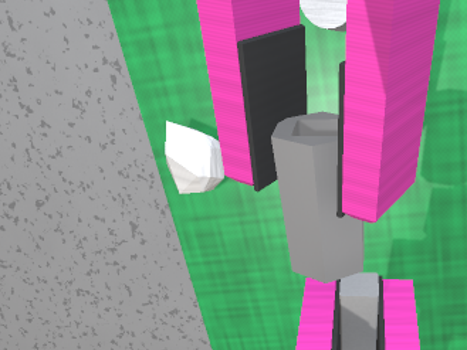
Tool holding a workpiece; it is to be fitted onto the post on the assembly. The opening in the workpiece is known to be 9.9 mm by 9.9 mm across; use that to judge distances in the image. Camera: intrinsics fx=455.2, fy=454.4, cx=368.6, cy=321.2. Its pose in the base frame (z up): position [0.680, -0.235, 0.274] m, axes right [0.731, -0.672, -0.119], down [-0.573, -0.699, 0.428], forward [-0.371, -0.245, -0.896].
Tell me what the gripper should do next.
Tilt the workpiece's tail end 2.5 deg right, pivoting on its leading end. Shift the workpiece 7.5 mm right and 9.0 mm closer to the camera. Then slide it straight on.
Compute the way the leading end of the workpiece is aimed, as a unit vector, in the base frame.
[-0.66, -0.69, -0.28]
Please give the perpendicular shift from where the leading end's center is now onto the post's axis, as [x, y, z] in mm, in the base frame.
[4.6, -8.0, 7.2]
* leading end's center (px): (329, 260)
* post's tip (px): (359, 284)
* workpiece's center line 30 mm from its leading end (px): (319, 144)
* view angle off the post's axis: 52.1 deg
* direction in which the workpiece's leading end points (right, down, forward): [0.02, 0.74, 0.67]
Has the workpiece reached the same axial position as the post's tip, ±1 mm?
yes
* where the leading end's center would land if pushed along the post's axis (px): (329, 263)
